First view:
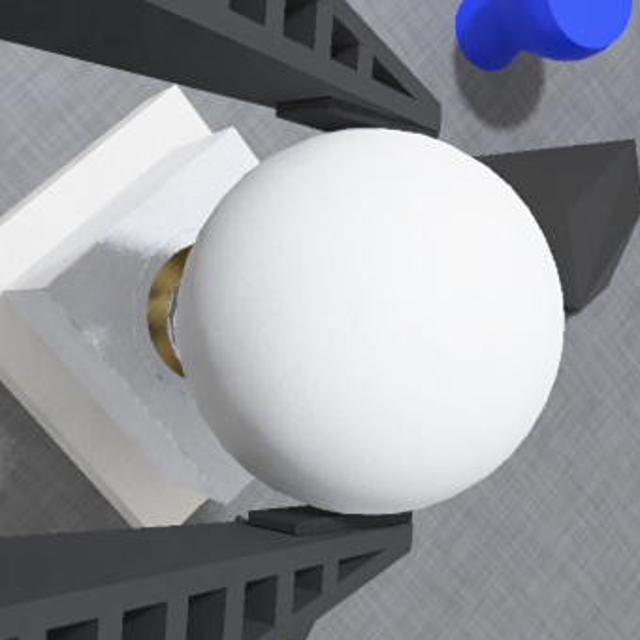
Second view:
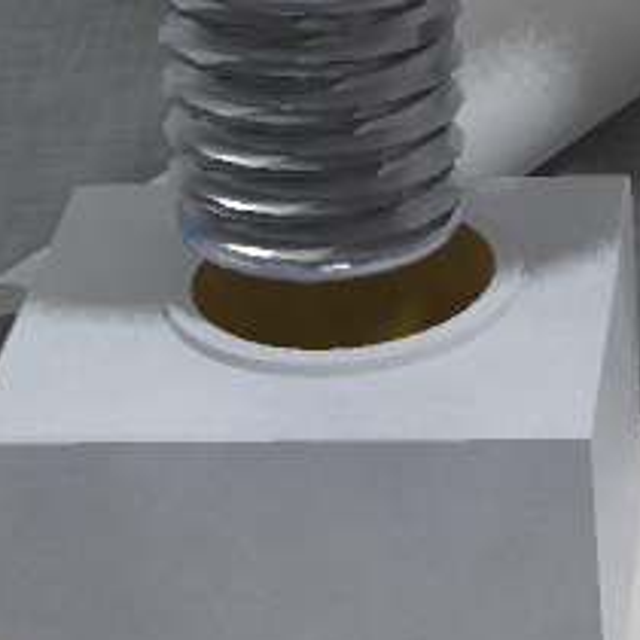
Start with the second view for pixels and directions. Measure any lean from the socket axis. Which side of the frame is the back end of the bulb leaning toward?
Right

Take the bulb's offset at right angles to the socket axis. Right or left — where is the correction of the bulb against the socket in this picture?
Right

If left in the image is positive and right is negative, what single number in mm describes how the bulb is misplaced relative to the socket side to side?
+1.6 mm

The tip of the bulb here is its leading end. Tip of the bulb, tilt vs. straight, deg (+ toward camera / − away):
3°

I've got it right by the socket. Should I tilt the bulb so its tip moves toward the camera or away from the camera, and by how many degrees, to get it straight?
Tip away from the camera, 3°

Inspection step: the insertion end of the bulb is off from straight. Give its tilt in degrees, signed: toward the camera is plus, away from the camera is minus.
3°
